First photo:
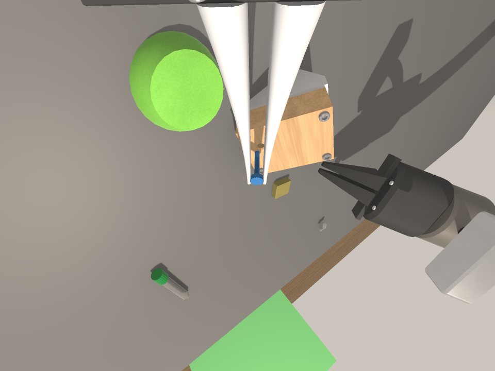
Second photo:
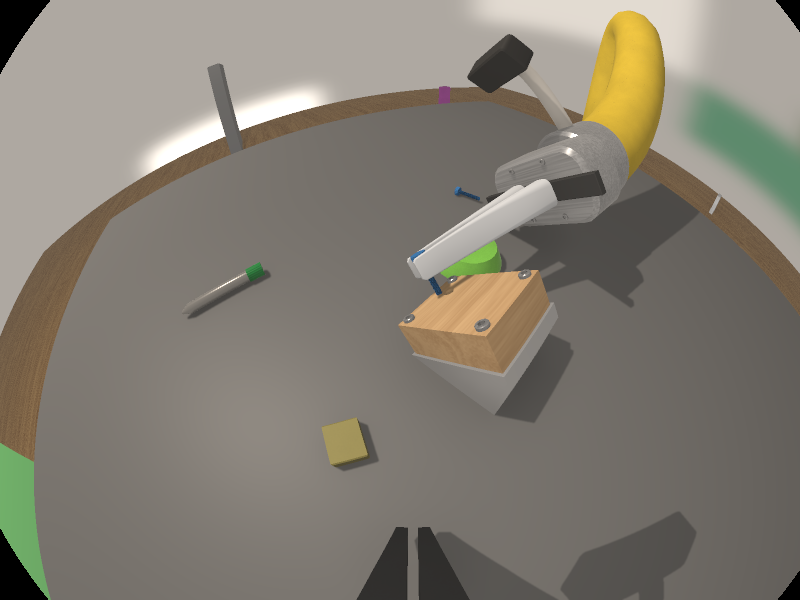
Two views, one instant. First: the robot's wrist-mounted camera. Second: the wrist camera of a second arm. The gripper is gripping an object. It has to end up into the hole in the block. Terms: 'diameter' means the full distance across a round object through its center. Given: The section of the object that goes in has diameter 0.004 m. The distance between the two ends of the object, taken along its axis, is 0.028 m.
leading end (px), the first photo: [257, 152]
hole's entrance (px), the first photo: [261, 146]
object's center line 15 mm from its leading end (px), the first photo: [257, 167]
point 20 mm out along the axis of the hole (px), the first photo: [262, 166]
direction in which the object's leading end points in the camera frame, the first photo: [0.03, -0.83, 0.56]
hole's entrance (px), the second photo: [449, 291]
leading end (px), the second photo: [439, 293]
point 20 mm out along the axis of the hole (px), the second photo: [434, 263]
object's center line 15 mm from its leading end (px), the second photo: [427, 272]
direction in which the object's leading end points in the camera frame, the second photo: [0.48, 0.82, 0.31]
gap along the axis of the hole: 1.2 mm
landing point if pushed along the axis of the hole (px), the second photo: [440, 295]
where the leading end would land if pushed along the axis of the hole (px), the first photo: [257, 151]

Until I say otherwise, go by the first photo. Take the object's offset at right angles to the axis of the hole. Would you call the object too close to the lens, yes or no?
No

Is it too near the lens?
No

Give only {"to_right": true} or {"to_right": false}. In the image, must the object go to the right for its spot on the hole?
{"to_right": true}

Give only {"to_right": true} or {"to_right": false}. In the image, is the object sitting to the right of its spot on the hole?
{"to_right": false}
